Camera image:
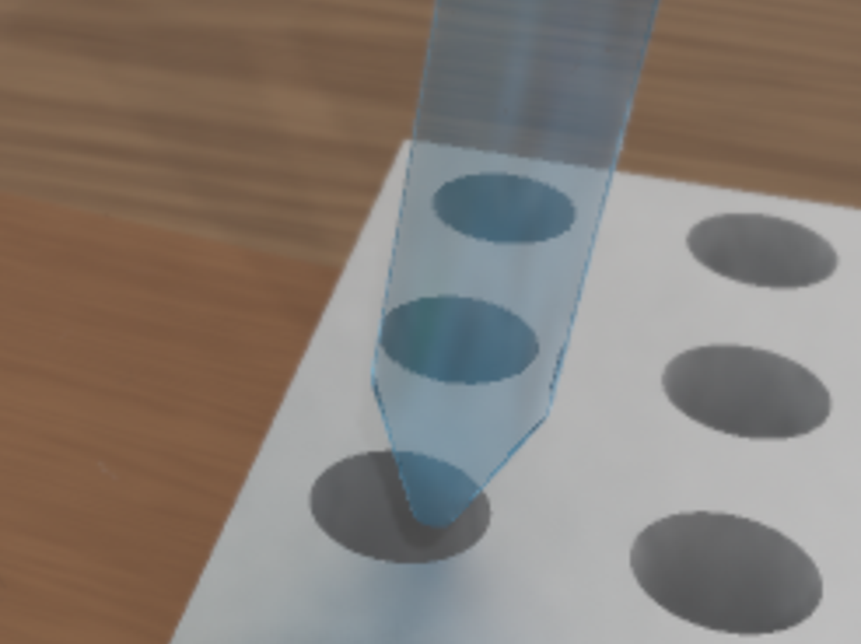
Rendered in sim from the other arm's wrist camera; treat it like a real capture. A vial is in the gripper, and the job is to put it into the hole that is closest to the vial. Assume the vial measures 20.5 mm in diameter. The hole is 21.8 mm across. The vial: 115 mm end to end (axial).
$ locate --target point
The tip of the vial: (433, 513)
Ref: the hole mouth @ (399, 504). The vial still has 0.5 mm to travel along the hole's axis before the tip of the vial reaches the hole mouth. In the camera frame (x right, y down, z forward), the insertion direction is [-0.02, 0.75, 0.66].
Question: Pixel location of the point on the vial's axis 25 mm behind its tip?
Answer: (472, 337)
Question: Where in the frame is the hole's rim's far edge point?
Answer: (407, 451)
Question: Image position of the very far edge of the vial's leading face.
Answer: (435, 500)
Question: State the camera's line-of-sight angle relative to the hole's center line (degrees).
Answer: 52.0
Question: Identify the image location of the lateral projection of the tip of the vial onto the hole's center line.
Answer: (400, 501)
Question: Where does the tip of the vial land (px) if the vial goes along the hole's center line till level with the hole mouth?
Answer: (433, 516)
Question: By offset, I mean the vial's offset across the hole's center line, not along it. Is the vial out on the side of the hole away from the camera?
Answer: No
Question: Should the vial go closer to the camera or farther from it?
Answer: Farther
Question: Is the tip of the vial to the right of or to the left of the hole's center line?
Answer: Right
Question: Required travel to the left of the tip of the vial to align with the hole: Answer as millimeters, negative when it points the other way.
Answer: 4.1
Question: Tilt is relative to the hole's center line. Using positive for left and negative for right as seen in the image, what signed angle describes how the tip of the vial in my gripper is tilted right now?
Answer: 3.2°
